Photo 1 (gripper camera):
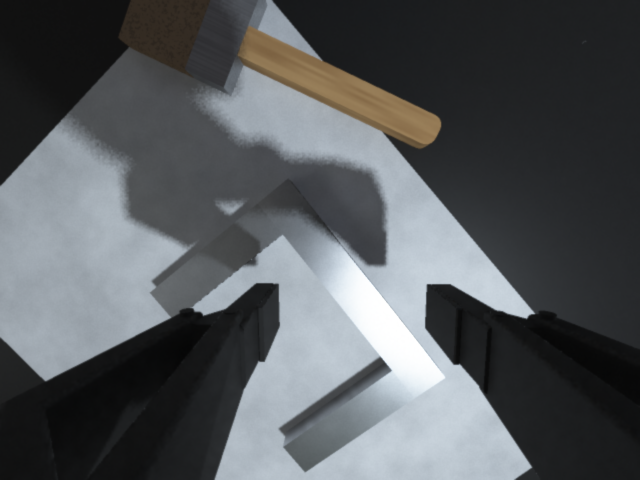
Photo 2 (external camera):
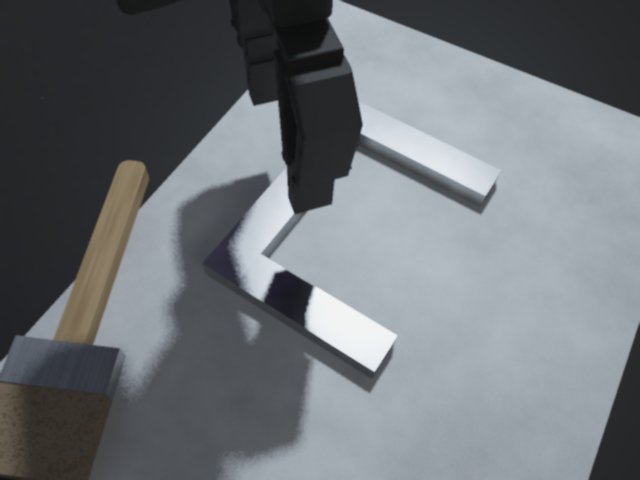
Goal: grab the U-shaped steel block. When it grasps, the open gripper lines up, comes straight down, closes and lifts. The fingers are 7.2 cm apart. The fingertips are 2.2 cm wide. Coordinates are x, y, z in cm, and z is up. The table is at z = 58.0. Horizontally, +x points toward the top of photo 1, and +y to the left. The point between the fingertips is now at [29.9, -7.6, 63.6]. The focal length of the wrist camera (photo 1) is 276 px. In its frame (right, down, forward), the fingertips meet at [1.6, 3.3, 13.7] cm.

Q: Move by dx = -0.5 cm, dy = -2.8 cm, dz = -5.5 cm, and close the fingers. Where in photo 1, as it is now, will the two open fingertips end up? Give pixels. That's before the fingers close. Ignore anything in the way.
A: [334, 285] and [439, 285]

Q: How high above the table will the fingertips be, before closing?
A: 0.1 cm

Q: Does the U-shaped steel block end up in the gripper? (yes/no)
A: no

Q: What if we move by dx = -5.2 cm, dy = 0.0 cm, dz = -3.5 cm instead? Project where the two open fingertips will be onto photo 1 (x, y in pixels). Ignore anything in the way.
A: [290, 363] and [402, 365]

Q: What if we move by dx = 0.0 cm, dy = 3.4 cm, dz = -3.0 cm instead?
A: [233, 286] and [351, 287]

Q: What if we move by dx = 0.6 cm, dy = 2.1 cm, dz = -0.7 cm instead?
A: [241, 289] and [379, 289]

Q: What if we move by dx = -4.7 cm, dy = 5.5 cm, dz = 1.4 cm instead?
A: [162, 408] and [312, 411]
